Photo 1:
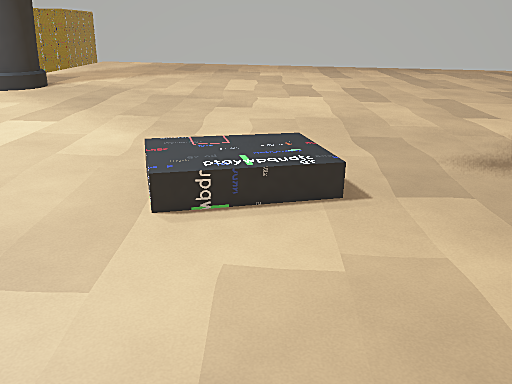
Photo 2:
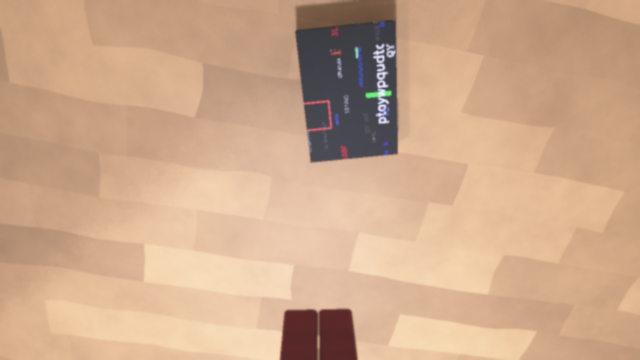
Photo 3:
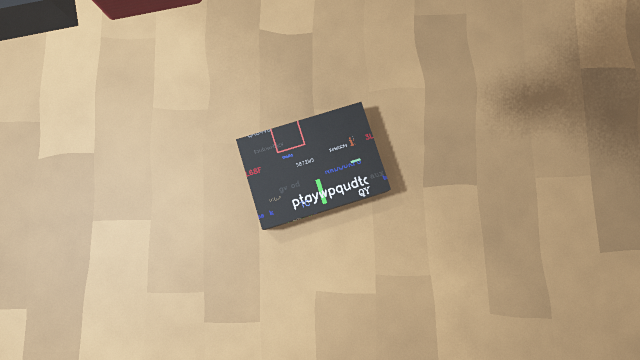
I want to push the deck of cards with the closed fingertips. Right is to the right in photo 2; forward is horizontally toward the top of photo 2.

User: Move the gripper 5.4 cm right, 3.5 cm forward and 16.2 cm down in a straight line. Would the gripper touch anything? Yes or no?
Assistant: No
